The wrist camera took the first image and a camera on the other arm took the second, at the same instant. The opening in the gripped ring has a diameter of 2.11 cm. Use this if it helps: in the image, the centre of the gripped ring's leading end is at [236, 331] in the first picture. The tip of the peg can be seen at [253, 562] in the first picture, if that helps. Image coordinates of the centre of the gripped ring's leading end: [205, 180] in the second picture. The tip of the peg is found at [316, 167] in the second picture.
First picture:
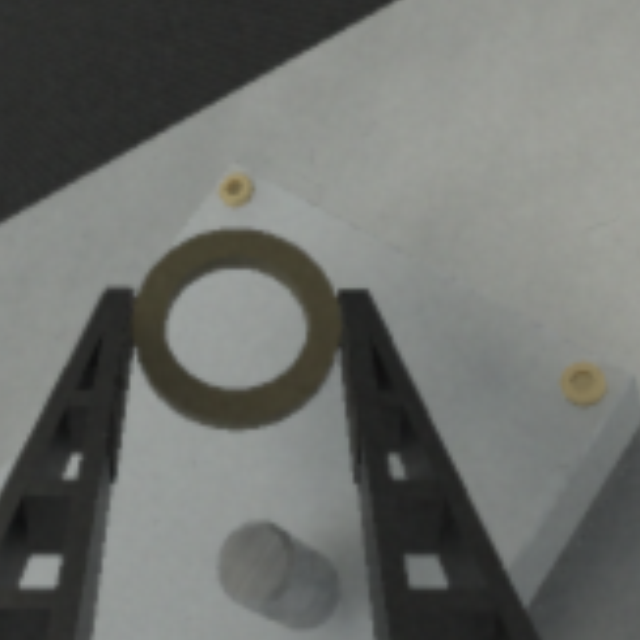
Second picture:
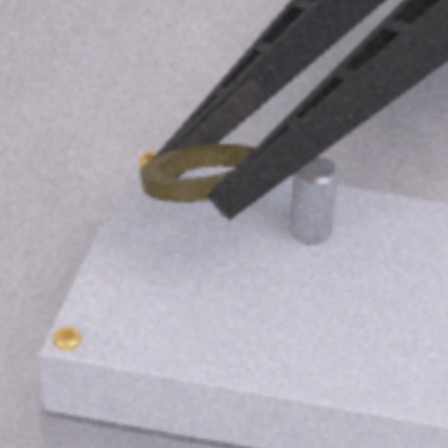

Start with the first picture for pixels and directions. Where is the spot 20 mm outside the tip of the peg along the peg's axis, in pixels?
[197, 530]
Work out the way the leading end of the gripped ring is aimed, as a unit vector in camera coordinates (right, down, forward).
[0.00, 0.52, 0.86]
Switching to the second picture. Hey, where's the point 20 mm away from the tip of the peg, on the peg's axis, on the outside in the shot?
[323, 102]
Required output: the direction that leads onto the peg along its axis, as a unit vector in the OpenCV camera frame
[-0.10, 0.70, 0.70]
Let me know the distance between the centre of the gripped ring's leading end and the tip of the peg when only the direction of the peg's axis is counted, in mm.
5.6 mm
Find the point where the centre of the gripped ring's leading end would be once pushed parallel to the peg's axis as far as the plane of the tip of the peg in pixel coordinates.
[204, 198]
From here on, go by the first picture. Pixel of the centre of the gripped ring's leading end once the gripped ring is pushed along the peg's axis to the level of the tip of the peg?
[249, 345]
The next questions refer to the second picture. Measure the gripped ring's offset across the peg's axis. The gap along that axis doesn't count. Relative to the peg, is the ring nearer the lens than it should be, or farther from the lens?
Nearer
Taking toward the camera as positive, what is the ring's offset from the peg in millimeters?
16.3 mm
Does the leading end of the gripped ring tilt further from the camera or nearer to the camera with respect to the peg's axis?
Nearer
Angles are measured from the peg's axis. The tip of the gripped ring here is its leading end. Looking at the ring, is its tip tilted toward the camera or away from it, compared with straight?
toward
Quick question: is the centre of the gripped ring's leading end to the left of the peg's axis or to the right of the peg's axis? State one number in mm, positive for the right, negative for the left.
-27.9
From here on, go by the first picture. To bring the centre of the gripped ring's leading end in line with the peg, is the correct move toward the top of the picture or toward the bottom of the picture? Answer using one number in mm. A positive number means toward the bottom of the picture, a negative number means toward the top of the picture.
32.3
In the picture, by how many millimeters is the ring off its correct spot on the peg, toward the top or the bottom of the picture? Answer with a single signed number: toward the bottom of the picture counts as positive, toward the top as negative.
-32.3 mm
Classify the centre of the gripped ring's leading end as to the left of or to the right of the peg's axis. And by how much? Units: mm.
Left, 0.6 mm
